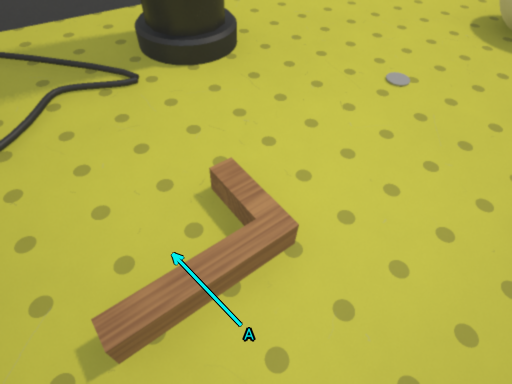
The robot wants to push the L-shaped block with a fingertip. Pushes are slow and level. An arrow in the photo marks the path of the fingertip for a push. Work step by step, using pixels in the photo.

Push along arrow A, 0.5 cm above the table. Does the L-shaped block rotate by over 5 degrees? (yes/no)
Center of mass: (220, 247)
Path: (240, 324) to (173, 254)
Looking along the push, its line passes 1.7 cm left of the center of mass.
Pushing on the left turns it clockwise.
Answer: yes
